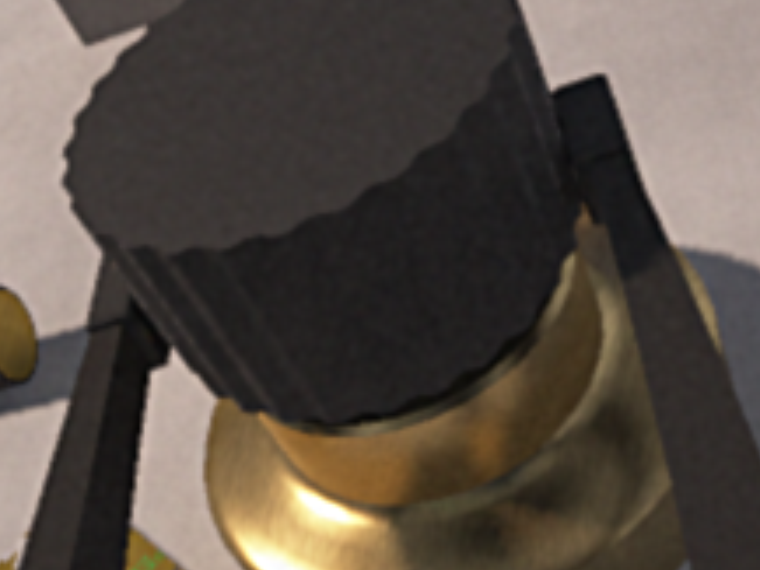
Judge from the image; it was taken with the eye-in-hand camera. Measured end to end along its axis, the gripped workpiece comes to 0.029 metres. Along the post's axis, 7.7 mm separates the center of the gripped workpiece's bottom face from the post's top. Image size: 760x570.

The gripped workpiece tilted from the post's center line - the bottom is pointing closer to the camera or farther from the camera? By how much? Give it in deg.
3 deg farther
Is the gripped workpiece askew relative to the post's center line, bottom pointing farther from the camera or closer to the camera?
Farther
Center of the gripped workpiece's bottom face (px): (369, 243)
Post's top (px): (393, 283)
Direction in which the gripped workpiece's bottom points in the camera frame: [0.34, 0.66, 0.67]
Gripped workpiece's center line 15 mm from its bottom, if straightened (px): (322, 156)
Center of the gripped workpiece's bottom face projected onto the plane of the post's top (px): (391, 284)
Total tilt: 3 deg
